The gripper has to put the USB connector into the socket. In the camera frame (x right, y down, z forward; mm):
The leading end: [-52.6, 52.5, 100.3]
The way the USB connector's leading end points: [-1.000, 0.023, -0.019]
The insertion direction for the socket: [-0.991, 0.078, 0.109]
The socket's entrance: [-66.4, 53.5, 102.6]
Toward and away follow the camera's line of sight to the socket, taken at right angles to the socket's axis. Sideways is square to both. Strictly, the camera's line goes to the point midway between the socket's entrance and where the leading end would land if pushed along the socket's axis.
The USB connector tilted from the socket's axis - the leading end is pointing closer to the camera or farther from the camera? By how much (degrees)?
closer, 8°

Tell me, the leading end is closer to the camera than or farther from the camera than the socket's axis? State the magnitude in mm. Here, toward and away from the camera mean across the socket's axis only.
closer, 0.7 mm

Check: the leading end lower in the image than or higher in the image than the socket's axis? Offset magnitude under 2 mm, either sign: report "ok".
ok
